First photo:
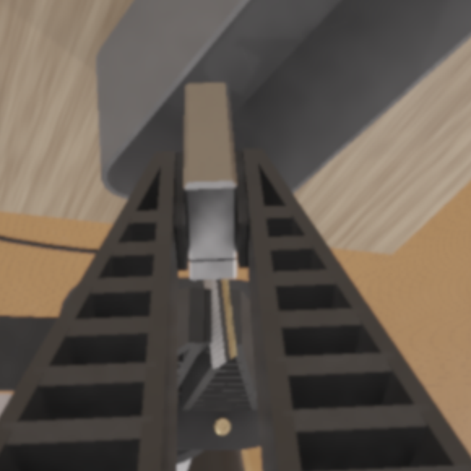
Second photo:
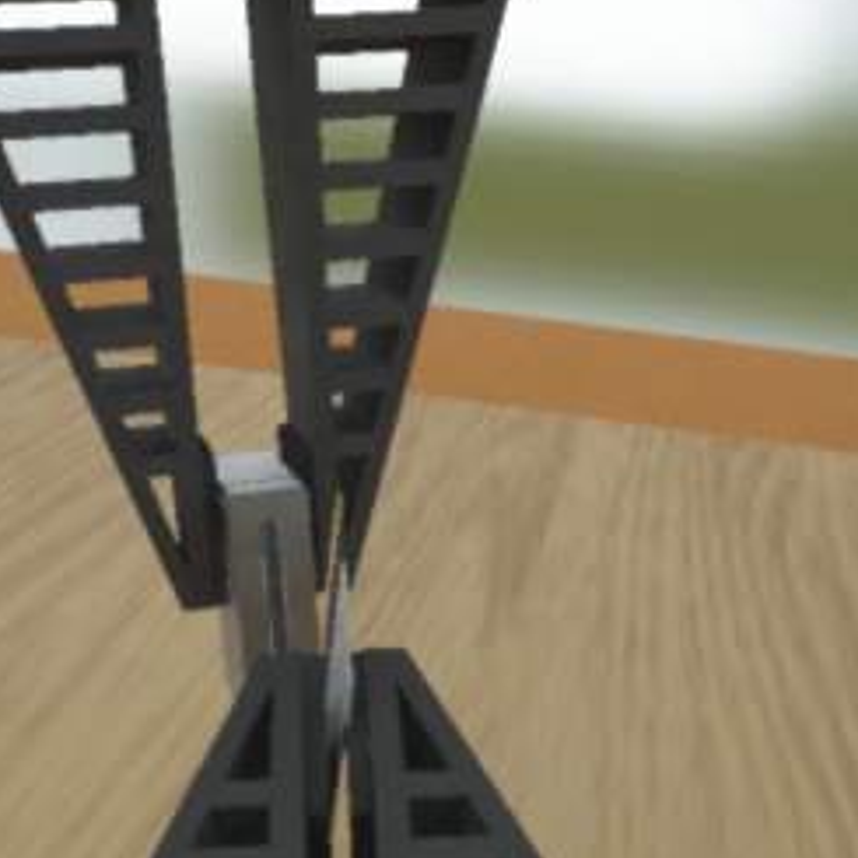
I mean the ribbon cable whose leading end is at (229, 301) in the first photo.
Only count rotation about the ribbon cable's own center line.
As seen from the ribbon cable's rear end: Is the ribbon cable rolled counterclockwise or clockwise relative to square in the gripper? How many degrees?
7° clockwise
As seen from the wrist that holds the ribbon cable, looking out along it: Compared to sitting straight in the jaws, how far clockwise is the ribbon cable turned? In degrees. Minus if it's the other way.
7
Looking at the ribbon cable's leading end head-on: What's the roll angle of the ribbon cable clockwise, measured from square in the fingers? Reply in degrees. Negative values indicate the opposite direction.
-7
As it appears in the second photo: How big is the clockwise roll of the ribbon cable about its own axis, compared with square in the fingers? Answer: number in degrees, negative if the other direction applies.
7
